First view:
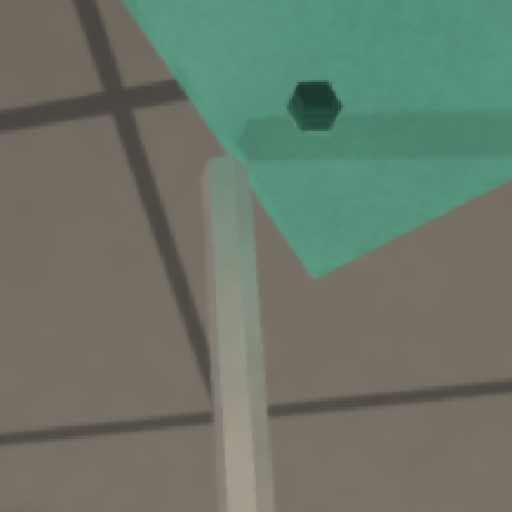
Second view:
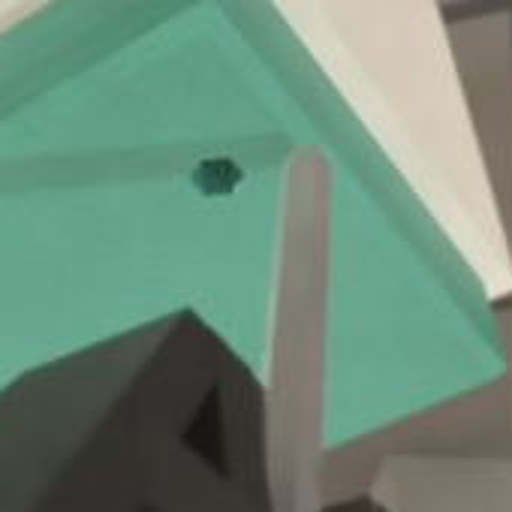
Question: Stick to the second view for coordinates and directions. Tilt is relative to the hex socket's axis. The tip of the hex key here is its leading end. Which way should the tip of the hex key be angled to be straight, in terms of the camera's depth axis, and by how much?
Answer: Toward the camera, 17°
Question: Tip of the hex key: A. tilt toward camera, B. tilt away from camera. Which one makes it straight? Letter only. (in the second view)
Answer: A
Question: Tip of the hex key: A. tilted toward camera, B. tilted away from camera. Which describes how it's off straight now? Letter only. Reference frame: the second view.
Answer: B
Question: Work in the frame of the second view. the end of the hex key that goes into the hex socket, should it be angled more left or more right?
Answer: left
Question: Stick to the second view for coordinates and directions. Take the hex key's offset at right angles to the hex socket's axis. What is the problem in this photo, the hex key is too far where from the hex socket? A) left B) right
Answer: B
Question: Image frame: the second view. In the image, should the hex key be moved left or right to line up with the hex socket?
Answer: Left
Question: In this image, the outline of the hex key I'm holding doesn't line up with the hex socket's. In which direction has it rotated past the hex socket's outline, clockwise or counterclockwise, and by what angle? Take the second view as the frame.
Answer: Counterclockwise, 6°.
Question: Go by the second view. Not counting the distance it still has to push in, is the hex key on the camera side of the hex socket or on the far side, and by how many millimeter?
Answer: On the camera side, 3 mm.
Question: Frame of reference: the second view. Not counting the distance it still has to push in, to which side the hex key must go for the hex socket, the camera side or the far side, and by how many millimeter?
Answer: To the far side, 3 mm.
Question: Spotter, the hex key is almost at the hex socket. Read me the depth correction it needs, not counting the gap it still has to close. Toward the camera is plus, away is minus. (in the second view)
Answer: -3 mm
